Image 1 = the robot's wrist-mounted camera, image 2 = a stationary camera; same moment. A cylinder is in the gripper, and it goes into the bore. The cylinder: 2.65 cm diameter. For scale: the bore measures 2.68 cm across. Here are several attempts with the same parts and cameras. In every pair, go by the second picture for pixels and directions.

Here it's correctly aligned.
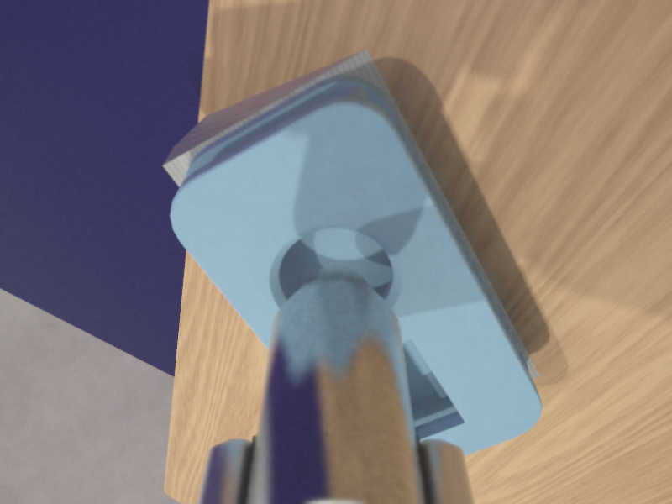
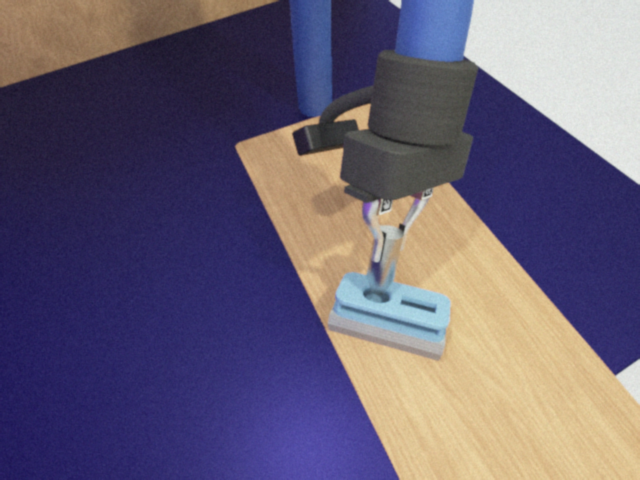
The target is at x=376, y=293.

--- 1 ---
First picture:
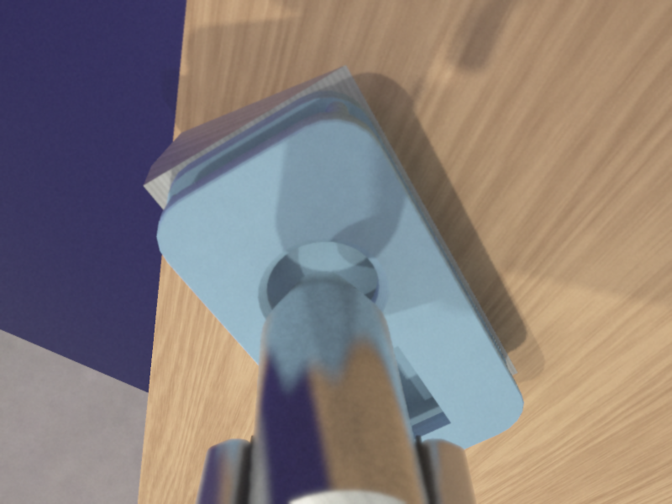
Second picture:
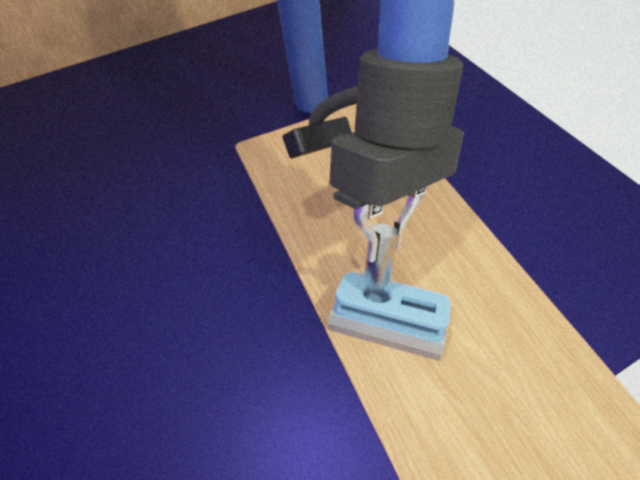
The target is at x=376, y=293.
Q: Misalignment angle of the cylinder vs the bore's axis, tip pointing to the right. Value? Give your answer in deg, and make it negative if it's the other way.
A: 3
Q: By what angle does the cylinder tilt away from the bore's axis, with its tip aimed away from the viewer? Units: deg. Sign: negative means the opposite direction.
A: 0
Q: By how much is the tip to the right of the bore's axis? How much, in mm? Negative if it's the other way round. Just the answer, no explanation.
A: -2.0

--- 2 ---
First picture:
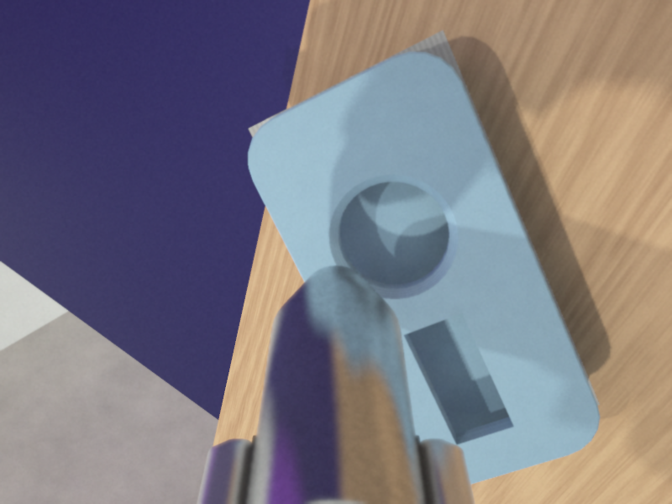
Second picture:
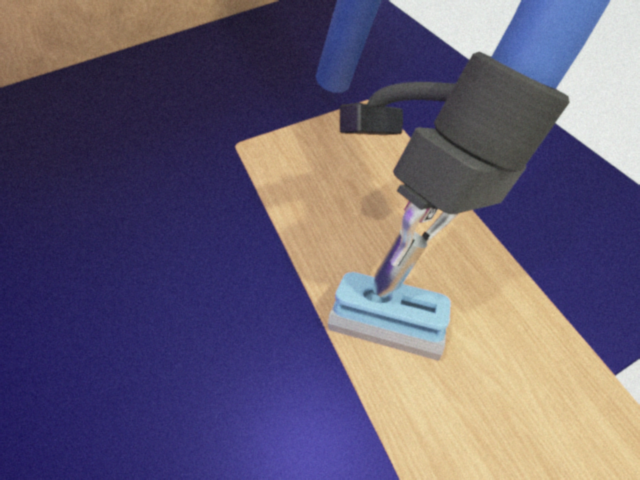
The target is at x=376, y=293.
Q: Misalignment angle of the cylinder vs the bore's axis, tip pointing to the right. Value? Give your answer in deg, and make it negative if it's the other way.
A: -17
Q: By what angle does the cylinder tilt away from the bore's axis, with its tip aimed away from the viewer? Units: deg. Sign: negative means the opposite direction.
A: 0
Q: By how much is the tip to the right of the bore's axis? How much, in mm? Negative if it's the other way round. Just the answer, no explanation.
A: 2.4

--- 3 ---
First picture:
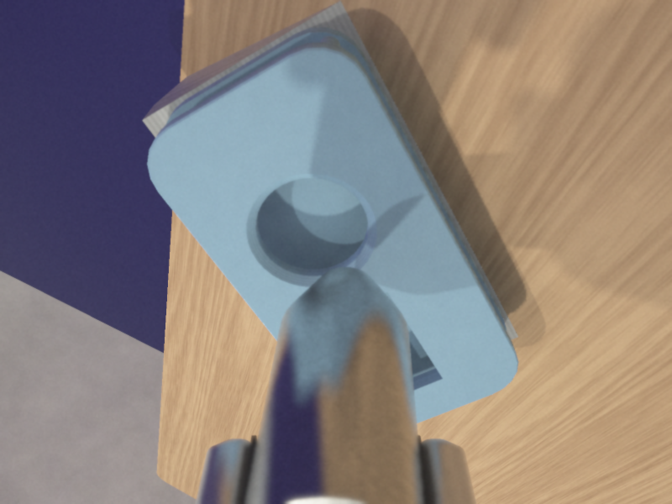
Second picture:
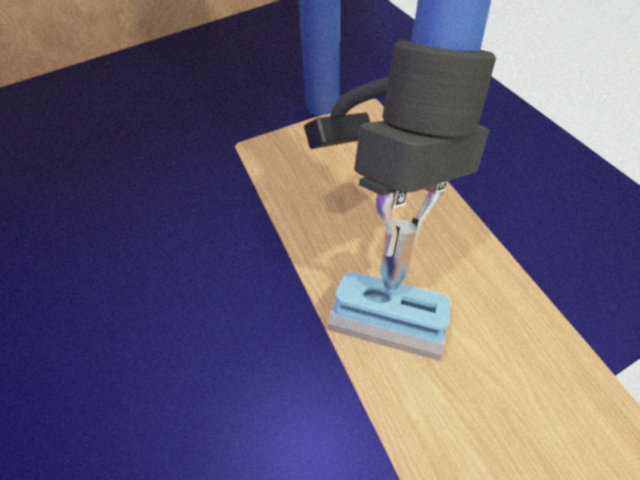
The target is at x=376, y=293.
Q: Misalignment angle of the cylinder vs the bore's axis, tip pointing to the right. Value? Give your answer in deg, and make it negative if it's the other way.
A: 2
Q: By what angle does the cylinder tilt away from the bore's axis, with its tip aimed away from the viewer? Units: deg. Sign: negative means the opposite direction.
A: 2
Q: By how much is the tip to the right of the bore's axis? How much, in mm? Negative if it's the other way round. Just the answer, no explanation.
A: 11.8

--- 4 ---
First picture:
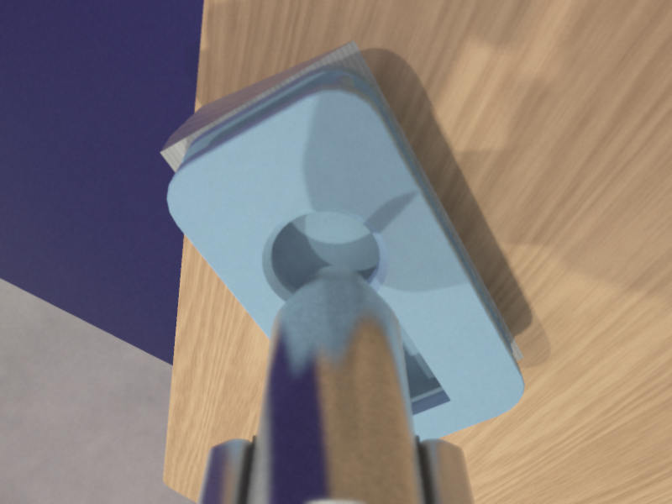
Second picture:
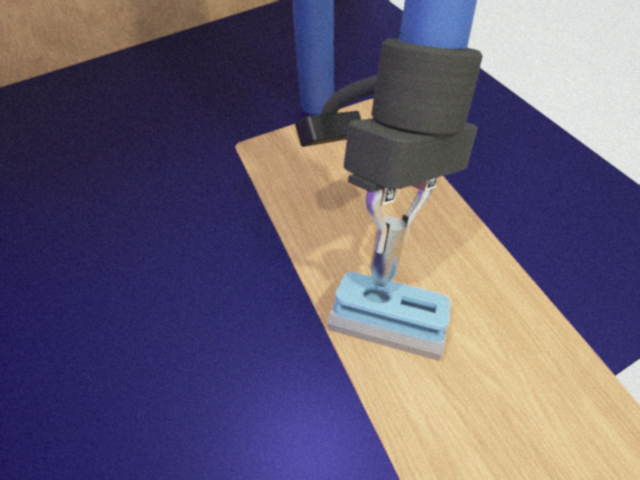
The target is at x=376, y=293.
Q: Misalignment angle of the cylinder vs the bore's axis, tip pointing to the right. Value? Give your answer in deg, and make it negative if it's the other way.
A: 0
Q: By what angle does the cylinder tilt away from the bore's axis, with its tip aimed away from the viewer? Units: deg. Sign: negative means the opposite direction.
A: 0
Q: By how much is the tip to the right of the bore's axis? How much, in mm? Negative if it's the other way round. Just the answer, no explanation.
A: 1.4
